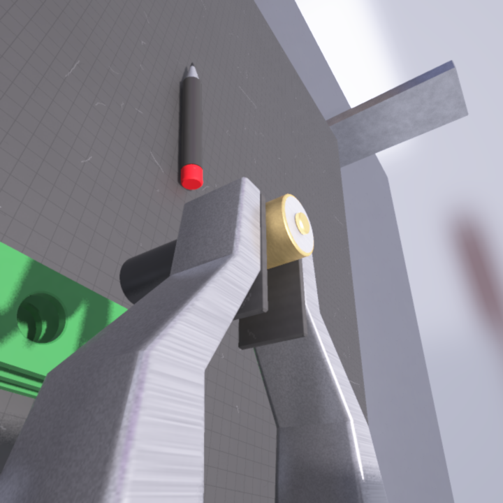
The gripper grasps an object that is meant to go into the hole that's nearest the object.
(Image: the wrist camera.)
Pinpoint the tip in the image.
(139,282)

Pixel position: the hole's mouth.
(43,317)

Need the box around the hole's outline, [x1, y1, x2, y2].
[17, 292, 66, 343]

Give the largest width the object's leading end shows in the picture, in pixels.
52

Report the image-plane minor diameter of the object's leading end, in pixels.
37

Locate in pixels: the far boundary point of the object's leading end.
(156,276)

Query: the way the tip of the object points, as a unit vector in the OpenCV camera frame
[-0.83, 0.29, 0.48]

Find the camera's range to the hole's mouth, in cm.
15.0 cm

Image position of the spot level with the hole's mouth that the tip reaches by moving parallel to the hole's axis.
(45,316)

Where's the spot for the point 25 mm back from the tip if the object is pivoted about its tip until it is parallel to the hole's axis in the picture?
(210,257)

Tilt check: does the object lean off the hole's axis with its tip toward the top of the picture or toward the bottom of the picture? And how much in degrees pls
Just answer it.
0 degrees
